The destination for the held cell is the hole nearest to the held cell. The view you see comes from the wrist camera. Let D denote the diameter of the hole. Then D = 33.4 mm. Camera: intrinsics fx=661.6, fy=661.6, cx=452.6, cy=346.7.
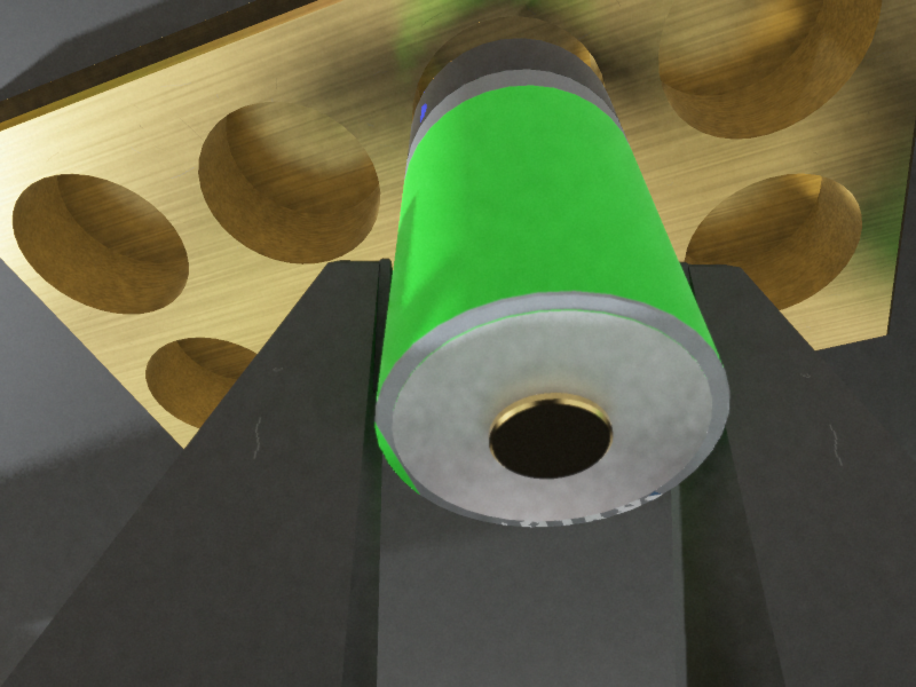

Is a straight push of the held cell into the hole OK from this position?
Yes. It's lined up and straight, so push it straight in.
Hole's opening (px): [509, 120]
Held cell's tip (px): [511, 144]
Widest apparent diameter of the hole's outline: 198 px
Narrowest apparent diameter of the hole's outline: 186 px
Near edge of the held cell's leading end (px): [498, 39]
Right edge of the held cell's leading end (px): [614, 127]
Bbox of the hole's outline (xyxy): [412, 16, 607, 206]
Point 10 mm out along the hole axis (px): [512, 146]
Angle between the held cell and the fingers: 28 deg
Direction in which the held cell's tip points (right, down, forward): [0.01, -0.67, 0.74]
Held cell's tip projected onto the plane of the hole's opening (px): [509, 121]
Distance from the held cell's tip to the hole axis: 0.2 mm
